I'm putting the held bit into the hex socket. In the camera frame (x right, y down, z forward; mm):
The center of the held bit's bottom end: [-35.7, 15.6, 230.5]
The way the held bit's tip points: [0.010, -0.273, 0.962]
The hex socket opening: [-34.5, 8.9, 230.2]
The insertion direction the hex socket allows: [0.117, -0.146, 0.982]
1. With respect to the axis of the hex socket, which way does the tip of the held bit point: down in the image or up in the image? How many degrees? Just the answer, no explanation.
7° up
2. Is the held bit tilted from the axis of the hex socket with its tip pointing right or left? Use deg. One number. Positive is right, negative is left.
-6
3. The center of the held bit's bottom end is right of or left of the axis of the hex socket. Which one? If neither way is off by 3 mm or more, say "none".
none
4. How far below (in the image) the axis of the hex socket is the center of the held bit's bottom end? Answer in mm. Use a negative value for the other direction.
6.6
